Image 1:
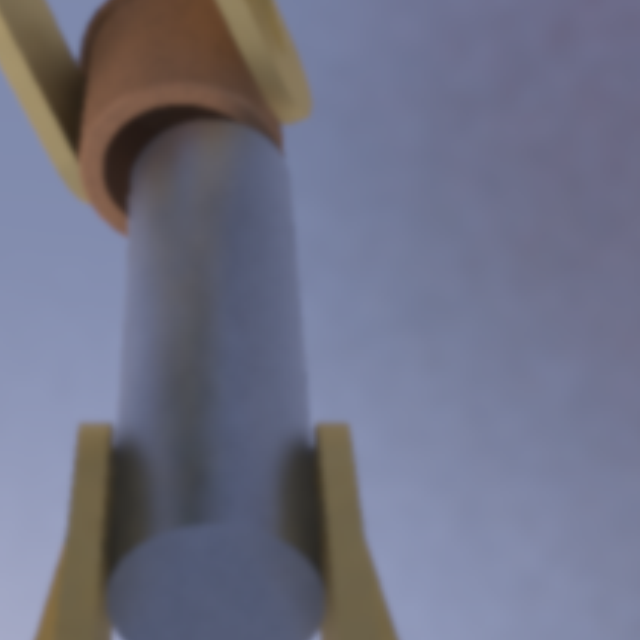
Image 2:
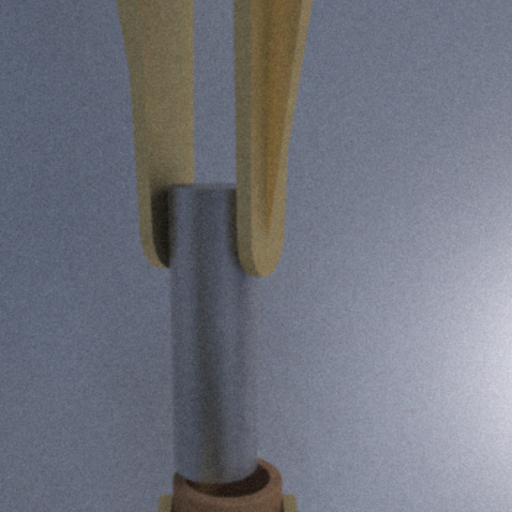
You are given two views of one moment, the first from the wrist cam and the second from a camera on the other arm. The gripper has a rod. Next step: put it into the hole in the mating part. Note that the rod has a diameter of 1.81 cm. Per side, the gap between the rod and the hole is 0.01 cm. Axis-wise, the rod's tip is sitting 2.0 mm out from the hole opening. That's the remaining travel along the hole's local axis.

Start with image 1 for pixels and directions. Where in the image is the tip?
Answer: [211, 187]

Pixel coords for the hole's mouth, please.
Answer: [181, 170]

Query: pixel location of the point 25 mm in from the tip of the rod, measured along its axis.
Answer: [212, 332]

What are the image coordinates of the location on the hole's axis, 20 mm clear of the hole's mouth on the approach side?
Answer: [180, 281]

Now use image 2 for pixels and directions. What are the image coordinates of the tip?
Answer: [215, 463]

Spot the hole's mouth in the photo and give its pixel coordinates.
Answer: [227, 476]

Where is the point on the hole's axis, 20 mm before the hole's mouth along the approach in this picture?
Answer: [227, 388]

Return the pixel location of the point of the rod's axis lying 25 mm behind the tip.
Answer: [214, 352]

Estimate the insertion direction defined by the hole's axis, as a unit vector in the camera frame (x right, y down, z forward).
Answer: [0.00, 0.97, 0.24]

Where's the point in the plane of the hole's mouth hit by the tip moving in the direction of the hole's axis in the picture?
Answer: [215, 471]

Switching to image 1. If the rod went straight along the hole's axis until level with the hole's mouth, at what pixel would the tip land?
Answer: [210, 176]

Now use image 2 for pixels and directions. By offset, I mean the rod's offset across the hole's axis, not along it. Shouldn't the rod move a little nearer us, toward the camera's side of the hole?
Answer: Yes

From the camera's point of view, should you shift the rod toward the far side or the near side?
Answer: The near side

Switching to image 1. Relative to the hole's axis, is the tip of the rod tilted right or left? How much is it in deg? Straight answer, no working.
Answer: 0°
